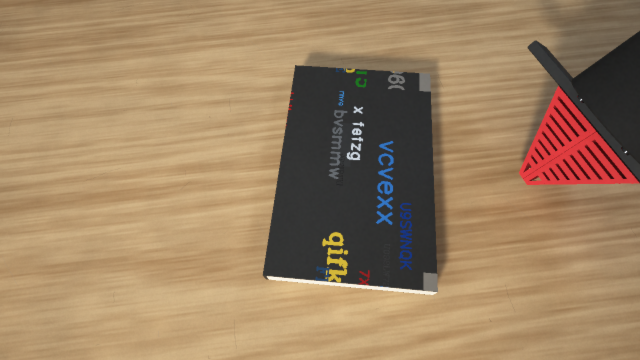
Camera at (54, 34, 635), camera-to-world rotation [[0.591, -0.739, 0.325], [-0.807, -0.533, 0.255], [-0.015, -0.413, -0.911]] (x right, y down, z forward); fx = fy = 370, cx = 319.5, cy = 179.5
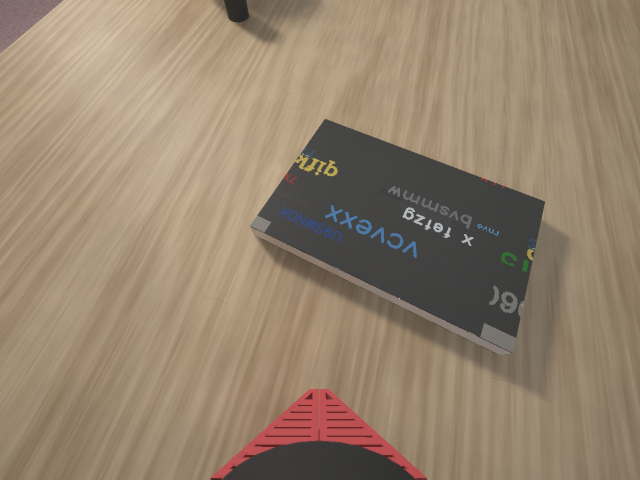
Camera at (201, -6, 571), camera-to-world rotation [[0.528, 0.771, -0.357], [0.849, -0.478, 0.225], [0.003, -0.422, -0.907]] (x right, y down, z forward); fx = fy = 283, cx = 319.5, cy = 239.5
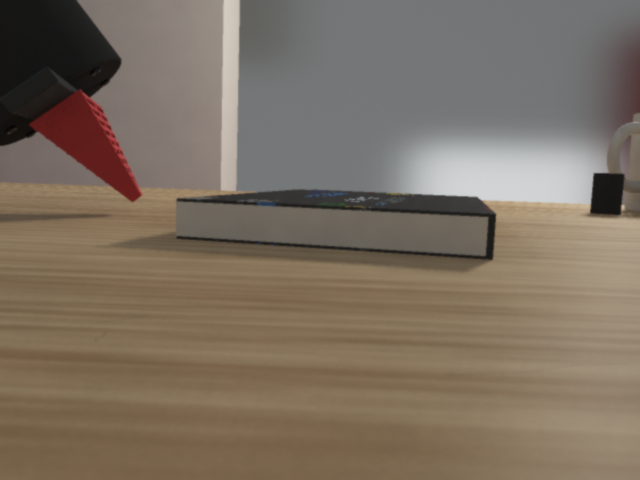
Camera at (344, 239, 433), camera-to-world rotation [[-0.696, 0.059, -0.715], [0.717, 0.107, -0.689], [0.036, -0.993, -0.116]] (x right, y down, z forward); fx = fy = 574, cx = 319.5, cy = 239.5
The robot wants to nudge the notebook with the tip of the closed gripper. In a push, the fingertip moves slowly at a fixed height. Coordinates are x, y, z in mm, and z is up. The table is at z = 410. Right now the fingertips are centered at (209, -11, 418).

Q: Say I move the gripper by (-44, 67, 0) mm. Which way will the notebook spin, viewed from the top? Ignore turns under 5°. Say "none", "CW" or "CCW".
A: none
